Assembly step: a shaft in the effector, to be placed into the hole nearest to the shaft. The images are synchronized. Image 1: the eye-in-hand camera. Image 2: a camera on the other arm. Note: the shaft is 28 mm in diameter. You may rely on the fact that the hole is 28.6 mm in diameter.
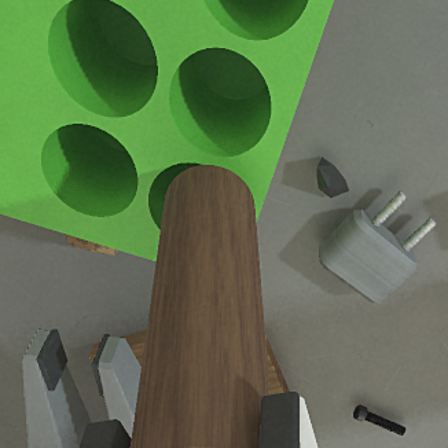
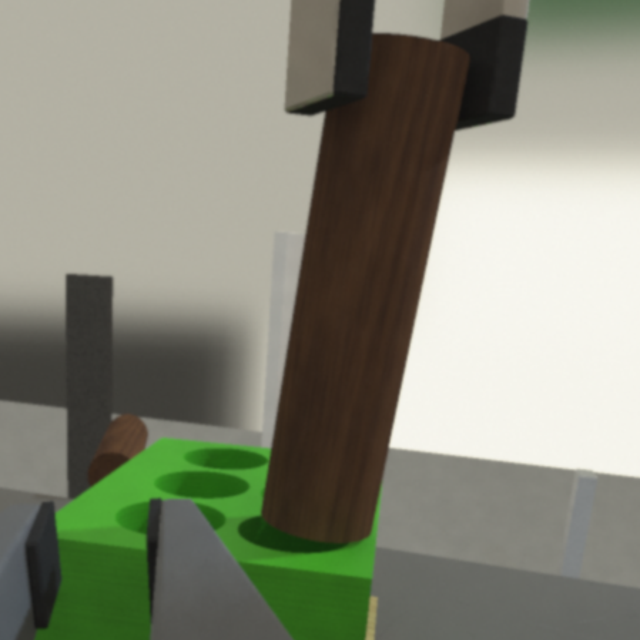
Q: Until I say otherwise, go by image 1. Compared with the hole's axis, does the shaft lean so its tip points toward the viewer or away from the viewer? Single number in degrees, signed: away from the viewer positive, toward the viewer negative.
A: -1
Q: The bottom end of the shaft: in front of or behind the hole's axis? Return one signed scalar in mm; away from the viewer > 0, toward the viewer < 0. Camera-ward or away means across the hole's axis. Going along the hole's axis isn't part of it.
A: -3
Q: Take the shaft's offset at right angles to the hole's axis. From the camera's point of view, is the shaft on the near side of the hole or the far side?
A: The near side.
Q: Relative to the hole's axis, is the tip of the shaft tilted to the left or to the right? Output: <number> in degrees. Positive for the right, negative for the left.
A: -5
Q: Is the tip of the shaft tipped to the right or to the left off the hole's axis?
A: left
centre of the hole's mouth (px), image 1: (193, 207)
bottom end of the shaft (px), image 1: (210, 208)
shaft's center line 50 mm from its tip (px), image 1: (207, 307)
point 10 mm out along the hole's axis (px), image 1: (189, 222)
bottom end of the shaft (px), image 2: (316, 520)
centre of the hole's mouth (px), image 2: (294, 532)
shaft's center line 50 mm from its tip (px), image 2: (352, 319)
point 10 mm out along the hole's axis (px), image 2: (297, 493)
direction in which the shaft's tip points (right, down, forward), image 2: [-0.14, 0.94, 0.30]
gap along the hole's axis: 3 mm
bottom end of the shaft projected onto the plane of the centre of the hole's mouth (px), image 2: (315, 530)
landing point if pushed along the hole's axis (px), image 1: (211, 204)
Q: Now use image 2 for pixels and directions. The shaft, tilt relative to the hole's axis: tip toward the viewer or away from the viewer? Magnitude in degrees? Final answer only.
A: away, 1°
